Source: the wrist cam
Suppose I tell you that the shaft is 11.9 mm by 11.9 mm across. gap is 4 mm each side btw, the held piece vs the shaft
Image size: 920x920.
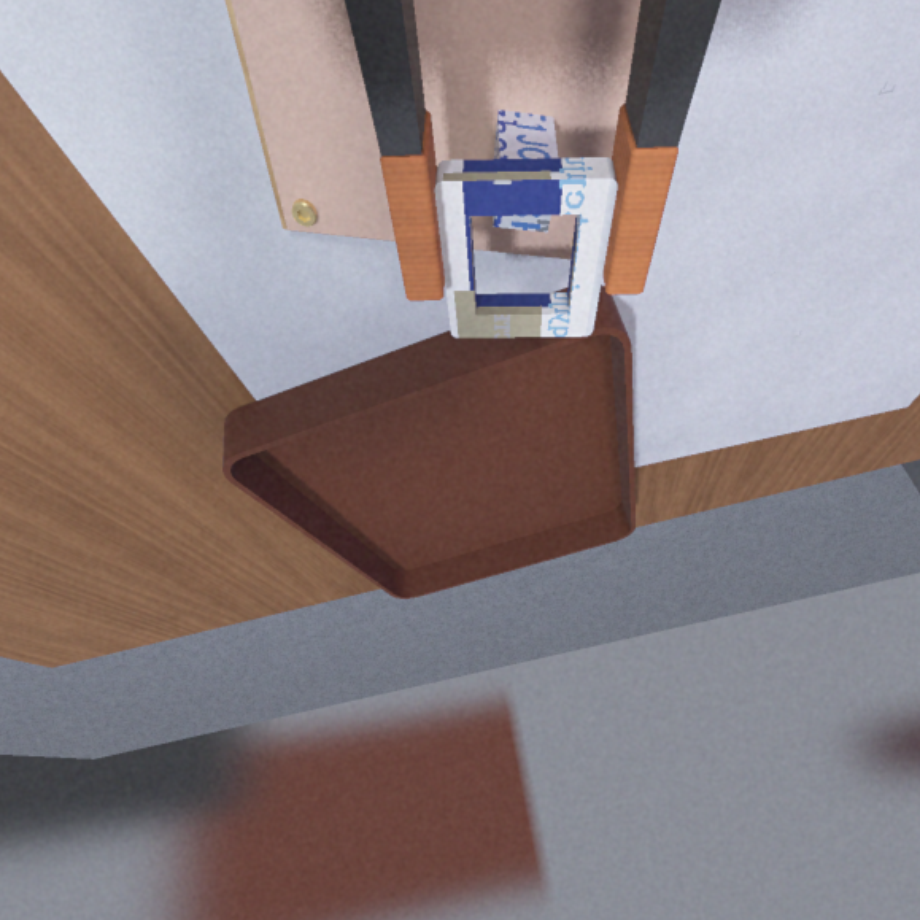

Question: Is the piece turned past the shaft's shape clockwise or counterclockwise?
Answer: counterclockwise
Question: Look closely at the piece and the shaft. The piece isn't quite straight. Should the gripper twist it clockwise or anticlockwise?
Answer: clockwise
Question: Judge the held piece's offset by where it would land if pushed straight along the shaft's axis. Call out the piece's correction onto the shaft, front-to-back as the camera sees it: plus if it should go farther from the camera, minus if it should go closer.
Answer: -3 mm
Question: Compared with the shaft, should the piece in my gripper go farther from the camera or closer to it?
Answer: It should go closer to the camera.
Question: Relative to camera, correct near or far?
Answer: Near
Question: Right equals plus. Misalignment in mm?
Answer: -1 mm
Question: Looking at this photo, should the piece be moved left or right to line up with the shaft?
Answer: It should be moved right.
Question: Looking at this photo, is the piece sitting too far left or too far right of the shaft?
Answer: It's sitting too far left.
